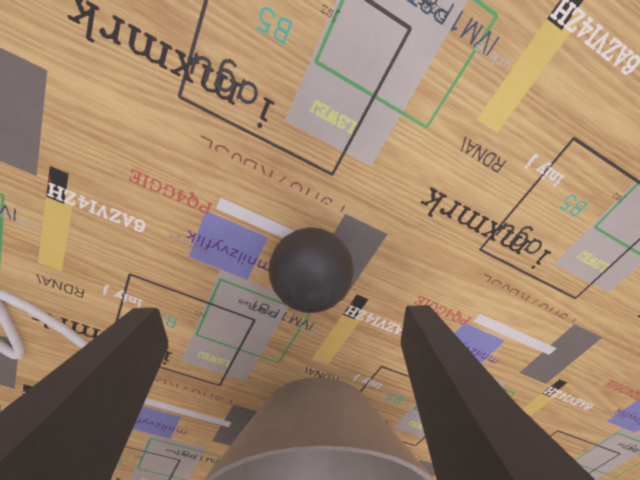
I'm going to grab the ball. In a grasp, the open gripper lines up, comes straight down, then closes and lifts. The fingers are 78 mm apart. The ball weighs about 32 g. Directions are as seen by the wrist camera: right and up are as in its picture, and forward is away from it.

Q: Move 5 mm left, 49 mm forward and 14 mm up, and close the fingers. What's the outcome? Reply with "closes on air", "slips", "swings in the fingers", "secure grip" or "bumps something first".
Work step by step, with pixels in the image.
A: Open fingertips: [205, 267] and [364, 266]
Their height above the table: 38 mm
Way in: clear.
The fingers overlap it by 8 mm from their tips.
They meet a corner or a slope.
That's too steep for friction to hold.
Answer: slips

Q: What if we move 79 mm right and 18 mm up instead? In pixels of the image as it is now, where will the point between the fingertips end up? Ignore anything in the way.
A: [526, 269]

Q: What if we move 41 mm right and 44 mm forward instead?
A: [382, 298]

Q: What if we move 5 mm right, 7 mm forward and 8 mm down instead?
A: [300, 342]

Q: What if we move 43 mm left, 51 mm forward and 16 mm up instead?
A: [209, 264]

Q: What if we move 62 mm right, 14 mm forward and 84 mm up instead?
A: [455, 88]

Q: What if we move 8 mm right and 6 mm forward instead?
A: [310, 320]

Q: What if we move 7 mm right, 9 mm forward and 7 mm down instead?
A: [306, 338]

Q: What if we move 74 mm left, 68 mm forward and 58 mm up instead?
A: [165, 185]
